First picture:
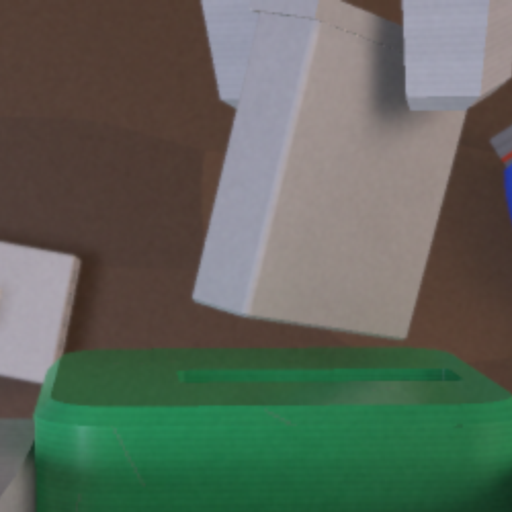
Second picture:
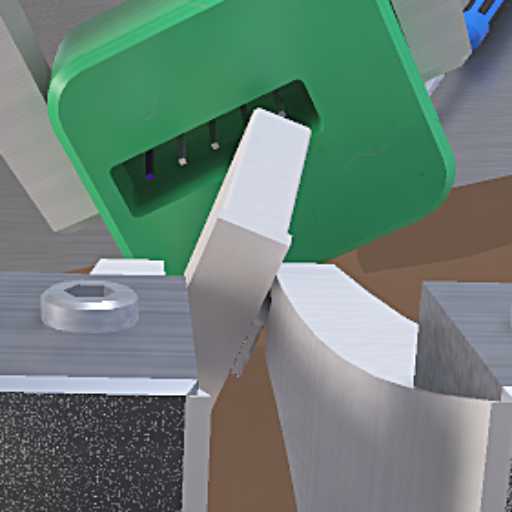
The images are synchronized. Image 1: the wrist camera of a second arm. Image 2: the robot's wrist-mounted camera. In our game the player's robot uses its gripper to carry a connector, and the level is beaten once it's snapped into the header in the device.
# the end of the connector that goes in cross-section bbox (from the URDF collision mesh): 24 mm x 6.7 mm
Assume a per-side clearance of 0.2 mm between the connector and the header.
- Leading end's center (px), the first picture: (303, 321)
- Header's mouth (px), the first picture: (317, 375)
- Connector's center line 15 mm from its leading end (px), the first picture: (344, 156)
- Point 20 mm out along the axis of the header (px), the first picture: (322, 139)
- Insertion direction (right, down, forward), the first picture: [0.00, 0.97, 0.22]
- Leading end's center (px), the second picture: (245, 205)
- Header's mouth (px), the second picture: (215, 150)
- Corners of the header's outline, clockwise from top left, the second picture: (107, 169), (301, 76), (326, 130), (134, 220)
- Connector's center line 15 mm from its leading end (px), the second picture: (225, 273)
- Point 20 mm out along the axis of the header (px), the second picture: (224, 217)
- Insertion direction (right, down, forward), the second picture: [0.01, -0.46, 0.89]
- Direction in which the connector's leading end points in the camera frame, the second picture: [0.21, -0.56, 0.80]
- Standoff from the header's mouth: 3.9 mm
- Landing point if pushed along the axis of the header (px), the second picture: (243, 192)
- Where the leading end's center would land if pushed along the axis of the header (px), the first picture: (302, 365)

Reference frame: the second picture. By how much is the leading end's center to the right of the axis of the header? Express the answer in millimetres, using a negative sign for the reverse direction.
2.4

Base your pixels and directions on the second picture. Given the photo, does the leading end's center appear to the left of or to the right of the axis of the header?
Right

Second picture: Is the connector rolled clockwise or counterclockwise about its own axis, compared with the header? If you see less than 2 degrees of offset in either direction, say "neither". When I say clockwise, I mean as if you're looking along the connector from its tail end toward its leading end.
Counterclockwise

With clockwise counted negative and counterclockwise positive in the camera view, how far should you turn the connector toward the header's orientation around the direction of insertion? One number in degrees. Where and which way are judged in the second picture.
-43.9°

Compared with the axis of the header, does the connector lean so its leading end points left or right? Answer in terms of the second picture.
Right

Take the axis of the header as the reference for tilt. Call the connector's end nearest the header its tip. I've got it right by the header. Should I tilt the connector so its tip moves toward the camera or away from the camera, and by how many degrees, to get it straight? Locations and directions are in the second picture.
Tip away from the camera, 5.0°

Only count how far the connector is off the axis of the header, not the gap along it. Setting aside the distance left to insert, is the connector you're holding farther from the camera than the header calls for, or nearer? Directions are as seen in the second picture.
Farther

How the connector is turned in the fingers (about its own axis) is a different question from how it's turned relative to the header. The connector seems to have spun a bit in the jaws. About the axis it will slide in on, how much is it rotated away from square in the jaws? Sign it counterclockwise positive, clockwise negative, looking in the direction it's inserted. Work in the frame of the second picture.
-17.3°

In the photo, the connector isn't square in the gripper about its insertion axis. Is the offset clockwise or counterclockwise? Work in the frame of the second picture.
Clockwise

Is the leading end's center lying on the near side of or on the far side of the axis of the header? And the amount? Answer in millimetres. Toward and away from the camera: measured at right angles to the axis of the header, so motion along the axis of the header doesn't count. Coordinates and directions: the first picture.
Far side, 6.0 mm

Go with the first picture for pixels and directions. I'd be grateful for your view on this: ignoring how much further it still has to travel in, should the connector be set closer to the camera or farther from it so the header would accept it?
closer

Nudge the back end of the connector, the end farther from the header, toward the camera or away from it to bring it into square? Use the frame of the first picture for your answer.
Toward the camera
